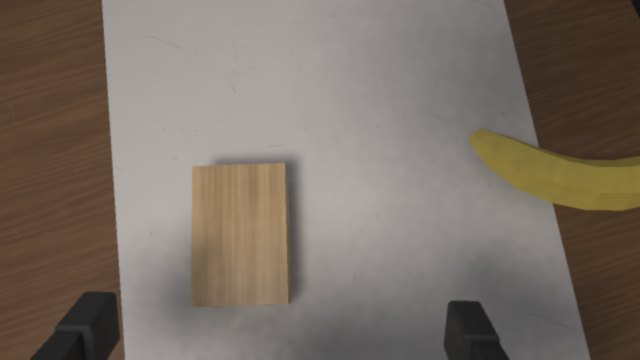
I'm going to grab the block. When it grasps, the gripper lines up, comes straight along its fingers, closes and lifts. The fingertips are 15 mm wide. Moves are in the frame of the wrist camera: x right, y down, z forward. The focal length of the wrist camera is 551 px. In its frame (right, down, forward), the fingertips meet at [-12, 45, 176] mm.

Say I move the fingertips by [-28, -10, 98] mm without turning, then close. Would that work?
No

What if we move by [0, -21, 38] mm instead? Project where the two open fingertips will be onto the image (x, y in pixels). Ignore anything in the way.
[154, 237] and [423, 243]

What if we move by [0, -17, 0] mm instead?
[118, 264] and [445, 272]

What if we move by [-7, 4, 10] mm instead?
[108, 321] and [418, 328]

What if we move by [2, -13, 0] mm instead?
[125, 277] and [452, 285]

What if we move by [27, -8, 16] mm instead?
[213, 281] and [513, 288]

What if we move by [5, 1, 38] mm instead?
[167, 293] and [436, 300]
